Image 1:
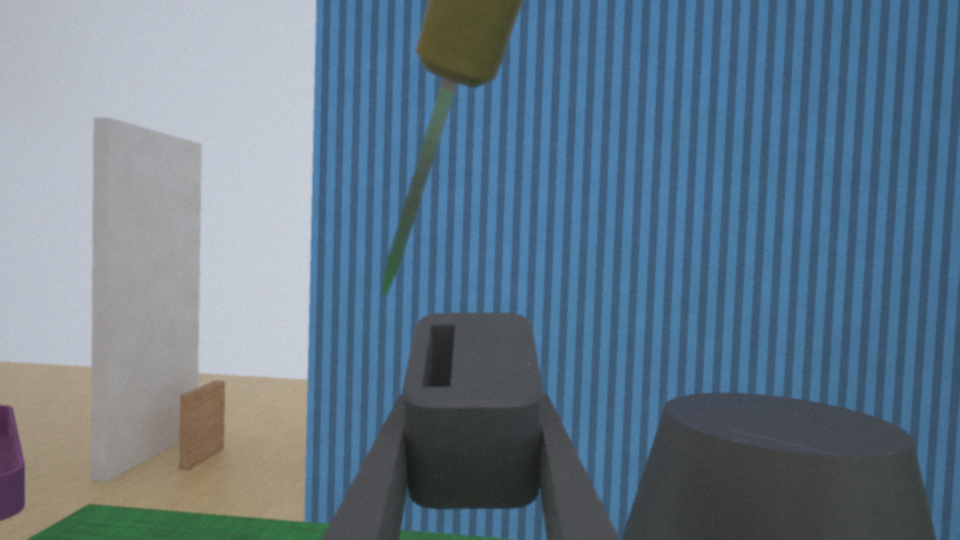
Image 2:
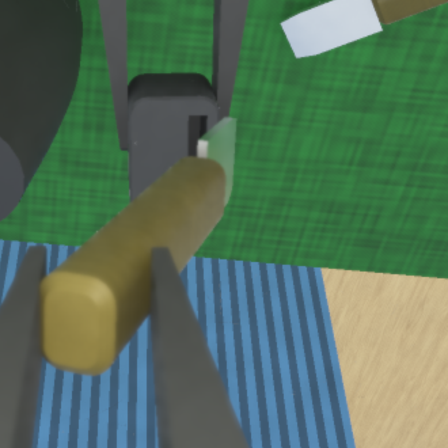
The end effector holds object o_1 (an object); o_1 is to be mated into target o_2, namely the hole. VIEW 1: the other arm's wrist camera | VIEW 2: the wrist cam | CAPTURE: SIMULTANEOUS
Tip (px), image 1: [393, 266]
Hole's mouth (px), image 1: [439, 353]
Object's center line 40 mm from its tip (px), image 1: [462, 45]
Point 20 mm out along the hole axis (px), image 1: [436, 262]
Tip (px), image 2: [232, 153]
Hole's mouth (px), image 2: [197, 156]
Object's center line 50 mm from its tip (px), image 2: [184, 205]
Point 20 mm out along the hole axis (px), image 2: [203, 184]
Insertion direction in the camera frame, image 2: [0.02, -0.34, 0.94]
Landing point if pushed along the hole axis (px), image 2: [222, 123]
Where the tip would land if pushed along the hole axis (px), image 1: [400, 380]
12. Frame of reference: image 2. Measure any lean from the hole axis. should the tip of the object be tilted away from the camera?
no
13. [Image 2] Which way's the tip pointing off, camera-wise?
Away from the camera.
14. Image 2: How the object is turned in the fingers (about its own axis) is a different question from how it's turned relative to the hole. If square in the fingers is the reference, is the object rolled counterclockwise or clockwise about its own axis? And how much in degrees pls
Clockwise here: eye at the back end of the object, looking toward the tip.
Clockwise, 1.4°
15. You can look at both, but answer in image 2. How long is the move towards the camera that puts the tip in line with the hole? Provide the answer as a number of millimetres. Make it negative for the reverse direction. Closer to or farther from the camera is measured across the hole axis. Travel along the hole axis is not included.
-8.0
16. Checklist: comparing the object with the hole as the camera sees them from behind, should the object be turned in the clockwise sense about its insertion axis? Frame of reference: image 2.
No
